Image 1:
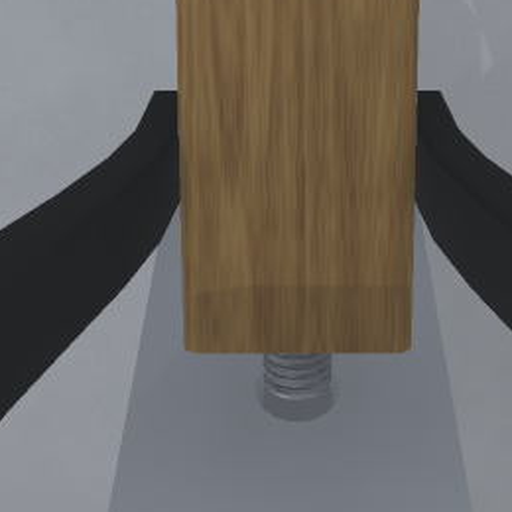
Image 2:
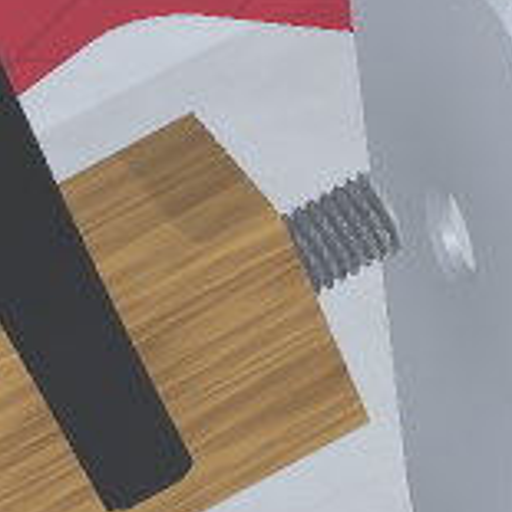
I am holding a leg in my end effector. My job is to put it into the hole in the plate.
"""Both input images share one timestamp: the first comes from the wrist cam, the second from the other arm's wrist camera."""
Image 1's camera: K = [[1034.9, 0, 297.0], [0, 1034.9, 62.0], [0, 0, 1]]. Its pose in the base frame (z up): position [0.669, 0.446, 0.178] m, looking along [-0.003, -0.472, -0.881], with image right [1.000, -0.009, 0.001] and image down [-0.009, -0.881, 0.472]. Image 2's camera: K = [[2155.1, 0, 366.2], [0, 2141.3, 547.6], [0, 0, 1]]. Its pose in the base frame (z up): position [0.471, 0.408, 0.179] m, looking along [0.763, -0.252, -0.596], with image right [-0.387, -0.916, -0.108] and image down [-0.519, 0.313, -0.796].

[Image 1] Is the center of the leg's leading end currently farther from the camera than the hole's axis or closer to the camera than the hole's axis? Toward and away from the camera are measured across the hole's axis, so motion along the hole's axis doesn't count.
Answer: closer
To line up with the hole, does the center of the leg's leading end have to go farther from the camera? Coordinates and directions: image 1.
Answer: yes
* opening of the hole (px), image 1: (297, 388)
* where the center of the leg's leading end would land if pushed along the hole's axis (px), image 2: (444, 191)
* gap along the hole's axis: 7.2 mm
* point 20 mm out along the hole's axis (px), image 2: (283, 288)
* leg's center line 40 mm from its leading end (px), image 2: (61, 383)
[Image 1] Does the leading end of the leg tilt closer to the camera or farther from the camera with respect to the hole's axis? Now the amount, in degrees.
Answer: closer, 14 deg
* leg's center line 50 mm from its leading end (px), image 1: (297, 43)
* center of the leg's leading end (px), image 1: (297, 381)
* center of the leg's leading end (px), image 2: (384, 209)
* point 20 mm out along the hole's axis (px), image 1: (296, 285)
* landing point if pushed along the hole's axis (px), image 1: (297, 418)
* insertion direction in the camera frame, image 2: [0.92, -0.31, 0.25]
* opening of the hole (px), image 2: (449, 238)
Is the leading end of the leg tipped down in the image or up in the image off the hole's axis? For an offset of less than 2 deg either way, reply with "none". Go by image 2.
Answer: up
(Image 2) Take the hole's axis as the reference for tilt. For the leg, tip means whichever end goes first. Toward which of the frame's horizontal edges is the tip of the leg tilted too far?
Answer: Toward the top edge
